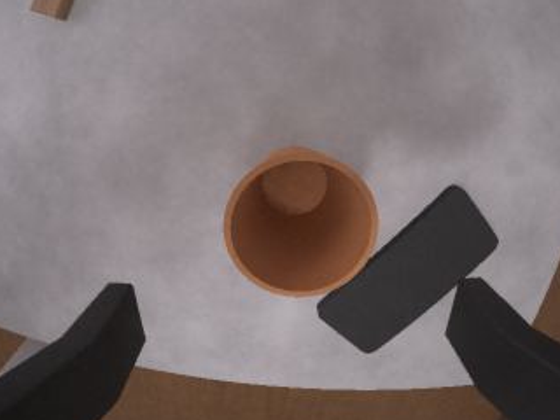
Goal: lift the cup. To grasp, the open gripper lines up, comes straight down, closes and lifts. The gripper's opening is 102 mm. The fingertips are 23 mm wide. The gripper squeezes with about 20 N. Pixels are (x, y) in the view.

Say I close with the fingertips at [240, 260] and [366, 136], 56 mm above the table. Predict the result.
It's held firmly, and lifts cleanly.
